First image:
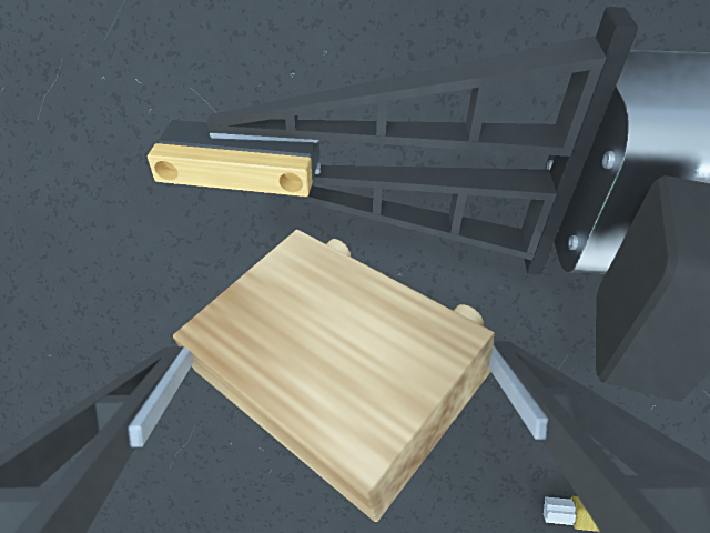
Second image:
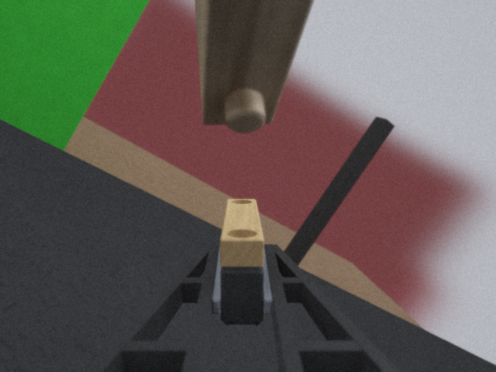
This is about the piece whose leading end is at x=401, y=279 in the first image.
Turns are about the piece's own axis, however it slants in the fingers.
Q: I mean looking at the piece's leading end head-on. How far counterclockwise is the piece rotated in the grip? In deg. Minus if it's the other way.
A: -12
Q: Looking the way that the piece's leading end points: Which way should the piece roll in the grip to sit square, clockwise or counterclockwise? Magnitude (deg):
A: Clockwise, 12°
